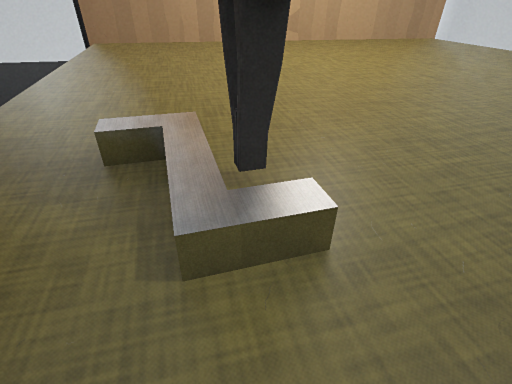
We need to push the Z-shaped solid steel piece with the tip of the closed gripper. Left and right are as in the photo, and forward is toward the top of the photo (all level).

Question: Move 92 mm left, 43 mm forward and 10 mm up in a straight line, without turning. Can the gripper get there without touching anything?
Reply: No
